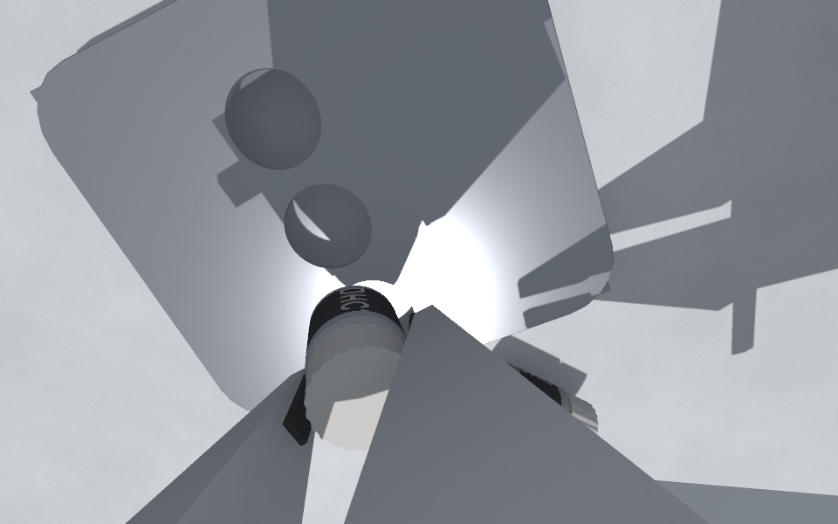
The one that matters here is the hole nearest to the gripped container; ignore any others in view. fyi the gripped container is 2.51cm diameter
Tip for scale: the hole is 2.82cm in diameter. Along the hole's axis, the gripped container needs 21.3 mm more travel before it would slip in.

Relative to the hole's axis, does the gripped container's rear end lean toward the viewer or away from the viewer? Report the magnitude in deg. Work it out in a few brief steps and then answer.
Leading end at (353, 324)
30 mm back along its center line: (361, 376)
If it were straight, that would be at (333, 390)
The difference has a component of 16.6 px toward the viewer
At about 3.71 px/mm, that's 16.6 / 3.71 = 4.5 mm
Its rear end leans asin(4.5 / 30) = 9° that way, so its leading end points away from the viewer
Answer: toward, 9°
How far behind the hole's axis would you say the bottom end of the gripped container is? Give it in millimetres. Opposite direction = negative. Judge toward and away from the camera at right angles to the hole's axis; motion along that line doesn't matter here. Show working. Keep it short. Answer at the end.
Leading end at (353, 324), hole at (374, 317)
Gap along the axis ≈ 21.3 mm
Pushed straight in, it lands at (363, 293)
Its miss has a component of 21.0 px toward the viewer
Scale that way ≈ 2.59 px/mm
Offset = 21.0 / 2.59 = 8.1 mm
Answer: -8.1
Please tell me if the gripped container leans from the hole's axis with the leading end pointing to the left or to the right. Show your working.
Leading end at (353, 324)
30 mm back along its center line: (361, 376)
If it were straight, that would be at (333, 390)
The difference has a component of 23.8 px to the right
At about 4.49 px/mm, that's 23.8 / 4.49 = 5.3 mm
Its rear end leans asin(5.3 / 30) = 10° that way, so its leading end points to the left
Answer: left
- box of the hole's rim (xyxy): [333, 280, 414, 352]
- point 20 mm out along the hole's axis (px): (367, 349)
